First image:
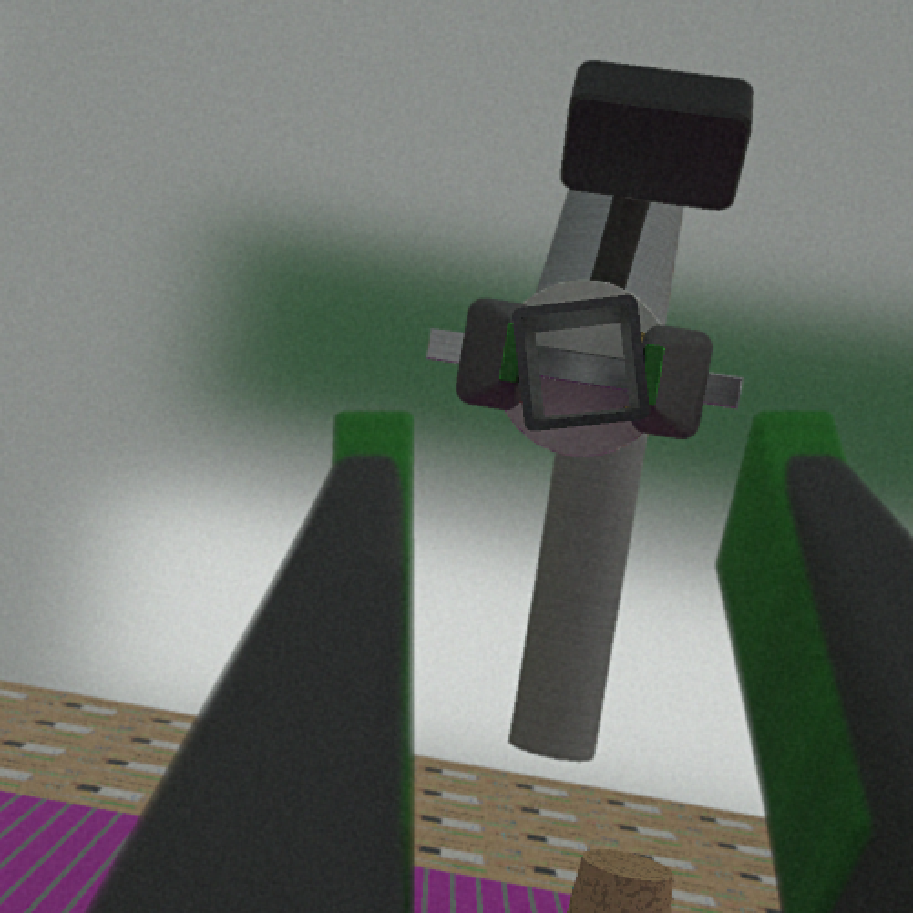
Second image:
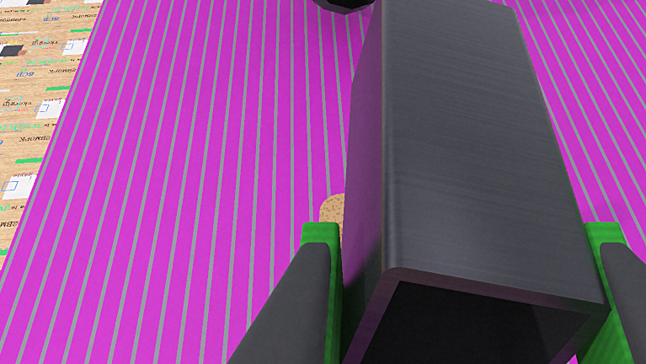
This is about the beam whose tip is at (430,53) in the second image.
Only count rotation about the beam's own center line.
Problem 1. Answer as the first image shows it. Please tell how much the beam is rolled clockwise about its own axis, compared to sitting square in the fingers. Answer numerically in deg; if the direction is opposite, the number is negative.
-16
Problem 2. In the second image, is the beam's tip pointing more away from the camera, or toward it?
Away
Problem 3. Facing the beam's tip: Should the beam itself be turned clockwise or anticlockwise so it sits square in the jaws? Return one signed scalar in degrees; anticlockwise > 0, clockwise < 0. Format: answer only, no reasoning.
-16
